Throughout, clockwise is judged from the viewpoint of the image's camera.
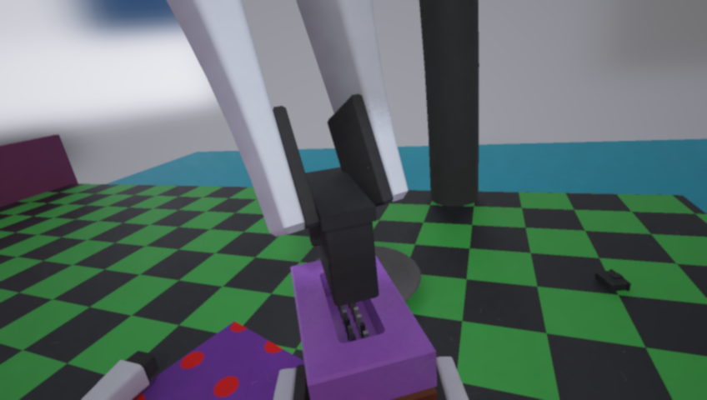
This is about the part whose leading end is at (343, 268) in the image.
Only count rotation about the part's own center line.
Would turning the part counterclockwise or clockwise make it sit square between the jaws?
Counterclockwise
